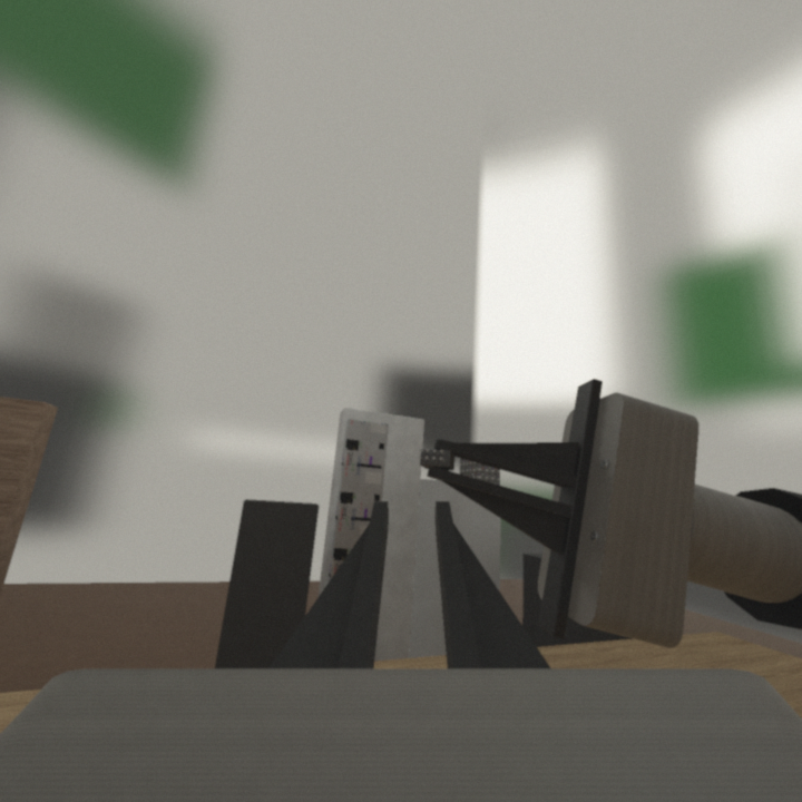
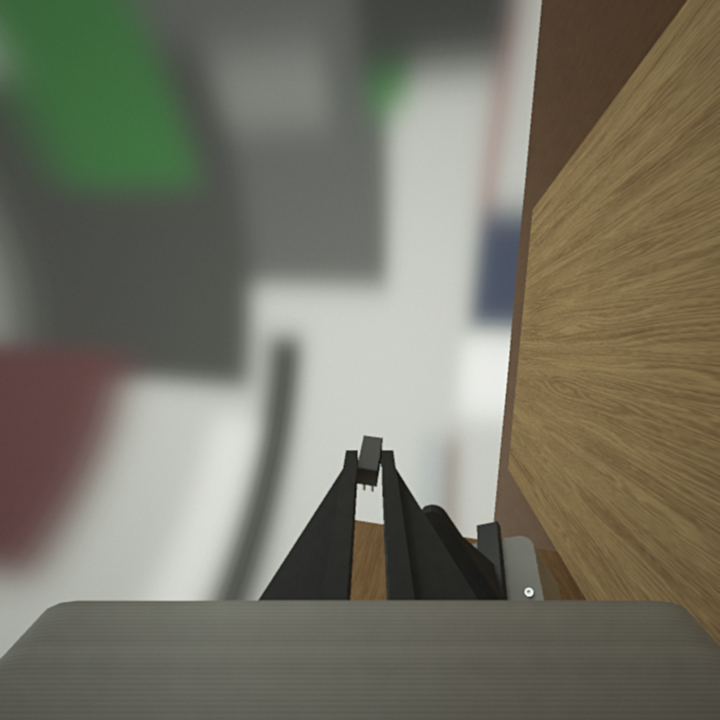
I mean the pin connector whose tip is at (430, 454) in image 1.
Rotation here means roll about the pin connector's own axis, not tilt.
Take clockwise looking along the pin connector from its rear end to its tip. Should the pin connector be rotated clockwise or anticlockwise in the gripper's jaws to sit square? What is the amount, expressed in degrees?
9° anticlockwise
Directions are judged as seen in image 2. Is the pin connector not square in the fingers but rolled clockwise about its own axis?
yes
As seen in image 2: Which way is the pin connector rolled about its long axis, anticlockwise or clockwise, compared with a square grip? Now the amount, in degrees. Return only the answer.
9° clockwise
